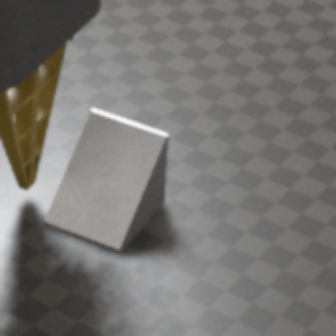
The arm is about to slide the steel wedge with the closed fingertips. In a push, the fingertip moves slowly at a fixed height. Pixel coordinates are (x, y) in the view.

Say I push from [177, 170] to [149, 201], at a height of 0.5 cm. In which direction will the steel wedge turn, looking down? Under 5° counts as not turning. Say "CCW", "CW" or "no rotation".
CW
